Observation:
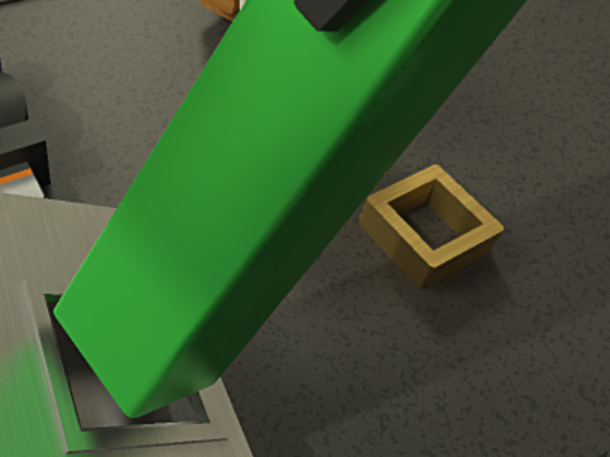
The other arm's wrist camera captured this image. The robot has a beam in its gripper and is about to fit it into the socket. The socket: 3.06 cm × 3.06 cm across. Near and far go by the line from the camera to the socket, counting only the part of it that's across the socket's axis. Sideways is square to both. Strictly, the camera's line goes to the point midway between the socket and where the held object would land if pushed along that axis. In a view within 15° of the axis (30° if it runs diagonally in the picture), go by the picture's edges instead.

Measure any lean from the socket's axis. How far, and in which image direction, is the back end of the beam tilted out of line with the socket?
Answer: 4° to the left
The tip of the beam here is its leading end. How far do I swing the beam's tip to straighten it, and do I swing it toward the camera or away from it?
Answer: 5°, away from the camera
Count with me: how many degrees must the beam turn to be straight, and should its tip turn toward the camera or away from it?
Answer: 5 degrees, away from the camera.
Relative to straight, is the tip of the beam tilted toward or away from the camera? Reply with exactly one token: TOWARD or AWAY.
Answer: TOWARD
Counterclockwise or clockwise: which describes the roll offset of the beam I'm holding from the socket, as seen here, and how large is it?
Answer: Counterclockwise, 18°.
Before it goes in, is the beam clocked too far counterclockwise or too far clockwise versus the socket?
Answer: counterclockwise
